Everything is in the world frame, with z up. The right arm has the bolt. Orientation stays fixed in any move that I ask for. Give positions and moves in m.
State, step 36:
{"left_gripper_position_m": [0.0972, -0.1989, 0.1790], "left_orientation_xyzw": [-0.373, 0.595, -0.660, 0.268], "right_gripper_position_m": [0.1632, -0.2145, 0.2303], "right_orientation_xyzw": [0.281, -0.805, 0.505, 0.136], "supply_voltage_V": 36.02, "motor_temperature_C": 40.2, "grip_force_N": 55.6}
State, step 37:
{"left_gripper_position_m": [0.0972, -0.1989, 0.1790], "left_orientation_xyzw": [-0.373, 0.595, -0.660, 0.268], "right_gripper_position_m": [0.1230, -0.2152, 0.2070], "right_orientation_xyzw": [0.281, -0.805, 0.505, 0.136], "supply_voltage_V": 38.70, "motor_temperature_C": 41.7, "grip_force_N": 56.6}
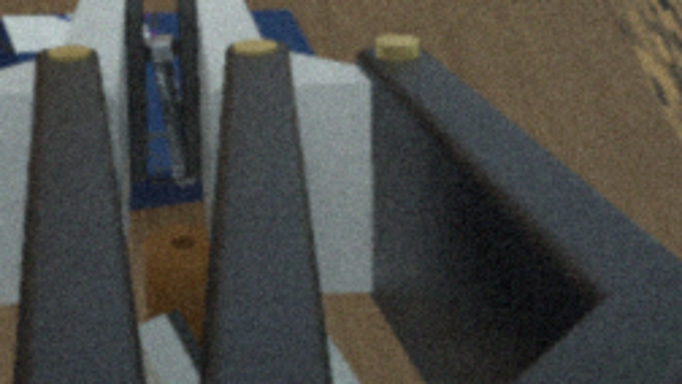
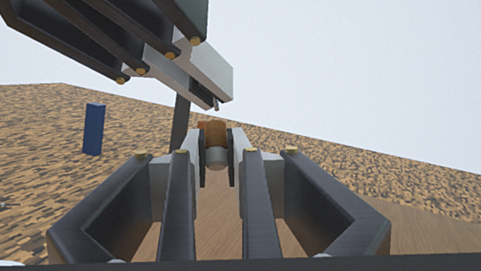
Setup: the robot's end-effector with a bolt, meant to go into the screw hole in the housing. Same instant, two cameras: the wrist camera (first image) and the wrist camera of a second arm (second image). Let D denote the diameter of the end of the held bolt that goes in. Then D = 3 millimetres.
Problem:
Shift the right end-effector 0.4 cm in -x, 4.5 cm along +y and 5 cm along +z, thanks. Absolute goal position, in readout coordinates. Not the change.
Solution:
[0.1190, -0.1702, 0.2570]

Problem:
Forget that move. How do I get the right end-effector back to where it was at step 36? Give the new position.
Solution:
[0.1632, -0.2145, 0.2303]
